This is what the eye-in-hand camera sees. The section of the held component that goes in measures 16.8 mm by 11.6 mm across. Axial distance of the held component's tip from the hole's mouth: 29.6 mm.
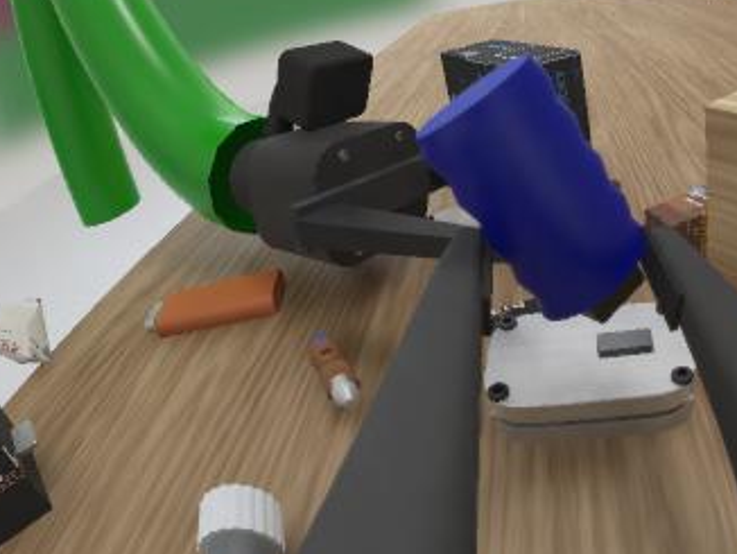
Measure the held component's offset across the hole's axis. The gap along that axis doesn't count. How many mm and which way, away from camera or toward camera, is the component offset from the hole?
16.4 mm toward the camera.
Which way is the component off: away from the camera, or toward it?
toward
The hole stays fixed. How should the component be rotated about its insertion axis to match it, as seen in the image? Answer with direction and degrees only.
clockwise 37 degrees
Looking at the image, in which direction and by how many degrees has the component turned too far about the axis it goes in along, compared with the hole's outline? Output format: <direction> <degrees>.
counterclockwise 37
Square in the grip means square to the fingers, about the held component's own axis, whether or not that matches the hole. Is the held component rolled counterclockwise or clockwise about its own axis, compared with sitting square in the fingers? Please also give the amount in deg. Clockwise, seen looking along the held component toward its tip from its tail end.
Counterclockwise, 30°
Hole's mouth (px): (624, 343)
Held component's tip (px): (612, 296)
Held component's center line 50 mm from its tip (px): (502, 136)
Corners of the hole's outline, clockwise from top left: (596, 333), (650, 327), (655, 352), (597, 358)
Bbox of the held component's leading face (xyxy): [578, 271, 646, 324]
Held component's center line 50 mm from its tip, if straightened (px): (593, 104)
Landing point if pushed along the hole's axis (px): (617, 380)
